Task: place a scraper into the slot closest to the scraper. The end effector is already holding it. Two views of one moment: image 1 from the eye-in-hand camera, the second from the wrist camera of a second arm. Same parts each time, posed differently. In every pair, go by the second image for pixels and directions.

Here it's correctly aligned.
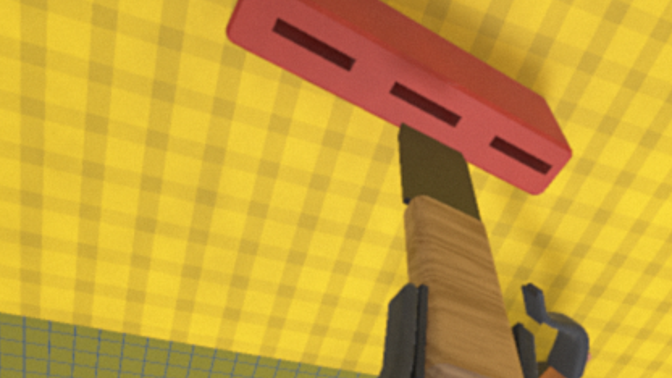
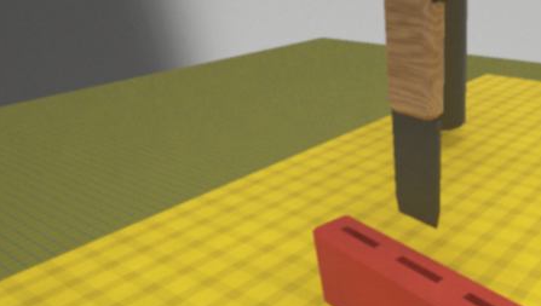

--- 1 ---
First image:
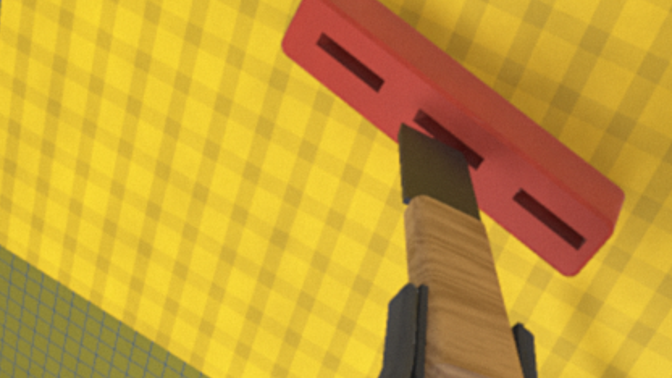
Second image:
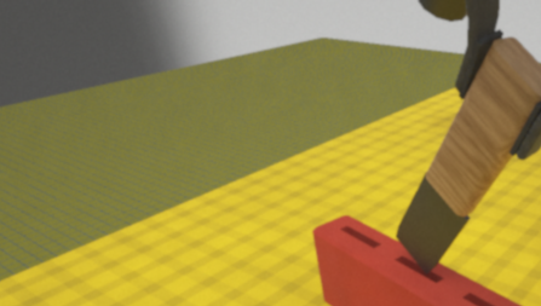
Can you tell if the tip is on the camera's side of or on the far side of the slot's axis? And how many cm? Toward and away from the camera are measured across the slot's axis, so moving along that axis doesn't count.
far side, 0.2 cm
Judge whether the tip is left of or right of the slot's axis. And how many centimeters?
left, 0.3 cm
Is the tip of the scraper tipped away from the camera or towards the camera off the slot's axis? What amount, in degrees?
away, 26°
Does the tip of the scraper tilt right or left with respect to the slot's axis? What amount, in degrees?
left, 19°
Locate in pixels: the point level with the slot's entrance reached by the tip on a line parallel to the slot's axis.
(411,267)

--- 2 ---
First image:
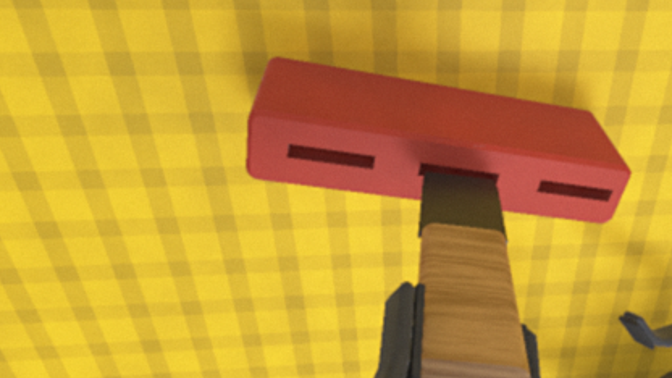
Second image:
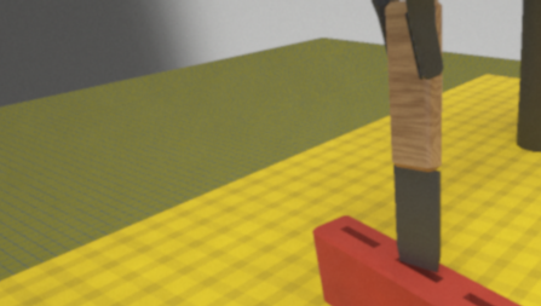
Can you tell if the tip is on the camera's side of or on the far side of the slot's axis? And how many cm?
0.0 cm
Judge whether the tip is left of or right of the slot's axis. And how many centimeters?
0.0 cm
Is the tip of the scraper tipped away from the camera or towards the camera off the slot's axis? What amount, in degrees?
towards, 10°
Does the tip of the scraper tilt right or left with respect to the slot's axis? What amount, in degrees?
0°
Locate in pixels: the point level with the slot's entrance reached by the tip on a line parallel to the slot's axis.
(418,268)

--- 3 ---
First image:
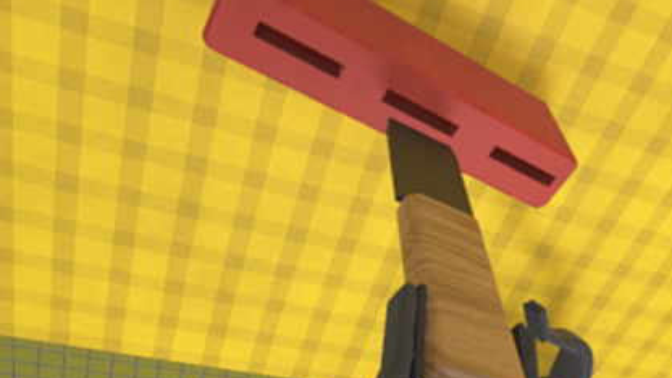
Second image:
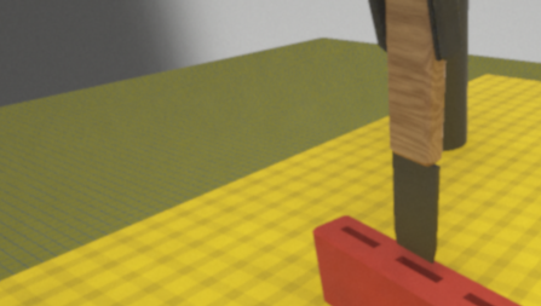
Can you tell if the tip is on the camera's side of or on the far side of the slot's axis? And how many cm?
camera's side, 0.2 cm
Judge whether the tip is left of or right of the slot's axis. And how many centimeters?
left, 0.2 cm
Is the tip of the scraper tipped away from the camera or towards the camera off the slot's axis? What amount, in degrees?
away, 2°
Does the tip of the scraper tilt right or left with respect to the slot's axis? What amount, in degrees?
left, 1°
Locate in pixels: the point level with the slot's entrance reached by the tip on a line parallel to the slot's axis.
(415,270)

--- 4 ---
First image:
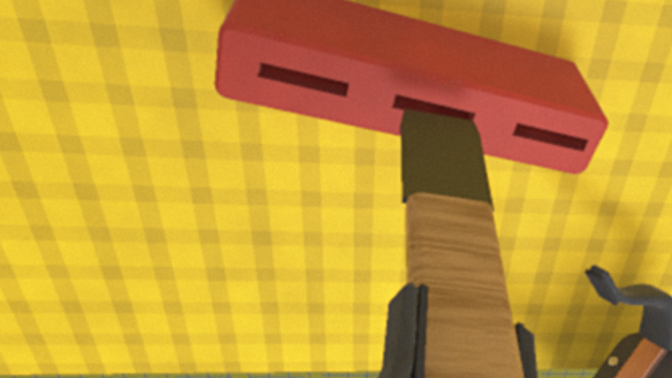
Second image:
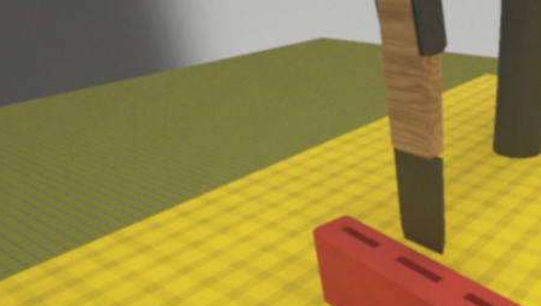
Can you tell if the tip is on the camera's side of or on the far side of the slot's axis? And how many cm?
far side, 0.3 cm
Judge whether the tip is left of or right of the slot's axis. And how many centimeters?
right, 0.2 cm
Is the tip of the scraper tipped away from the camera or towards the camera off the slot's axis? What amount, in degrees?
away, 2°
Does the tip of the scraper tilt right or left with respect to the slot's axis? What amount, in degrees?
right, 3°
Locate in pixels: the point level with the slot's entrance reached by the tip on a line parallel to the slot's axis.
(423,265)

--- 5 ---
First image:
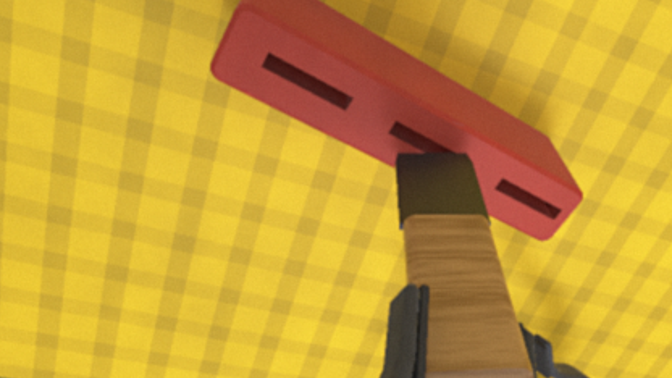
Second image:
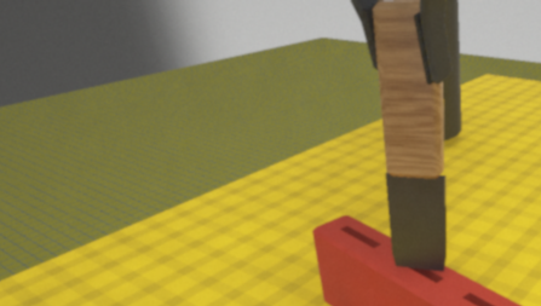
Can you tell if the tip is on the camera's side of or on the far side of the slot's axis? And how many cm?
camera's side, 0.2 cm
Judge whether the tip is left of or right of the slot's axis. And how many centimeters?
right, 0.1 cm
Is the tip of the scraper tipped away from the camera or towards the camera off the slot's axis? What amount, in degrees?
towards, 1°
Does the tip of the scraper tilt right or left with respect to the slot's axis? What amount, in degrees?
right, 1°
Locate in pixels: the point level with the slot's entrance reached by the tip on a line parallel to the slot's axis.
(419,271)
